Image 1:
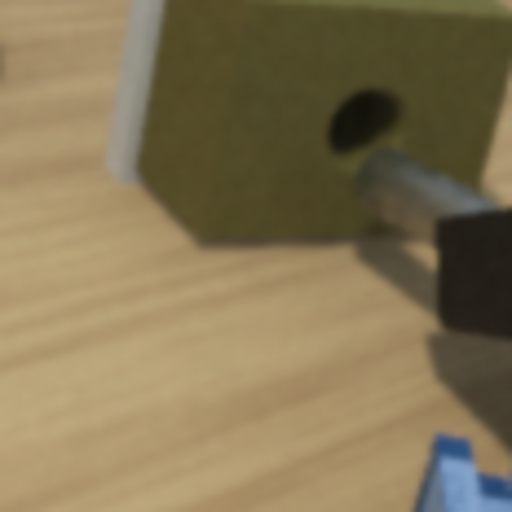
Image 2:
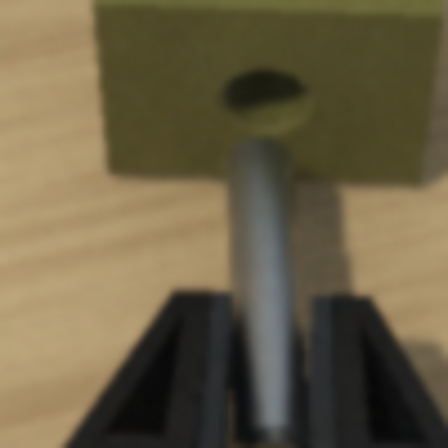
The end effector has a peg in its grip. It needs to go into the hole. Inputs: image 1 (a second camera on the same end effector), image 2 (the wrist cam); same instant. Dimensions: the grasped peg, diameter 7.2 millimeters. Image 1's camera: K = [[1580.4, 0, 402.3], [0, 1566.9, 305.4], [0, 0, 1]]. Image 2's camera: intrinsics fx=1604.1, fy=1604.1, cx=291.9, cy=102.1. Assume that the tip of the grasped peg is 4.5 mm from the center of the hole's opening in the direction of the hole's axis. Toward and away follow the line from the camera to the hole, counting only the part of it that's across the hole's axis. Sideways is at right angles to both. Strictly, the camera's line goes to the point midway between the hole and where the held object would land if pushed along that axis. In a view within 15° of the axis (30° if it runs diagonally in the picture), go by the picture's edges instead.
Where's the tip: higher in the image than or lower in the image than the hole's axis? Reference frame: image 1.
Lower

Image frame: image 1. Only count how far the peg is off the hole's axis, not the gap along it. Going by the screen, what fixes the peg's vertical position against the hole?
Bring it higher

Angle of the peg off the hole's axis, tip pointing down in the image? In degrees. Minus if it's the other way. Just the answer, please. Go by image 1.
6

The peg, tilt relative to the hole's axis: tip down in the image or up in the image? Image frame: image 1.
Down
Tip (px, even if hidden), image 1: (376, 175)
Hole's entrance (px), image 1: (367, 130)
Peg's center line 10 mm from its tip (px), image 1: (430, 206)
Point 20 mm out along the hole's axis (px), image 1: (464, 206)
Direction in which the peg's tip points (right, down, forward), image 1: [-0.58, -0.39, 0.71]
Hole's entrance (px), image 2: (265, 102)
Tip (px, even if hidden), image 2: (258, 154)
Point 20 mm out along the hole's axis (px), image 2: (259, 251)
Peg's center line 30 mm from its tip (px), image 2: (269, 380)
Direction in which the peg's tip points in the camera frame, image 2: [-0.05, -0.69, 0.73]
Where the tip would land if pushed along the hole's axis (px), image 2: (260, 123)
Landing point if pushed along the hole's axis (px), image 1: (356, 158)

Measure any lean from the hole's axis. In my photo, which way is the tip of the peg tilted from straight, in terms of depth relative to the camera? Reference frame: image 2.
Away from the camera

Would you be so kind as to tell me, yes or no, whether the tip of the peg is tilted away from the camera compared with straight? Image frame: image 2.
Yes
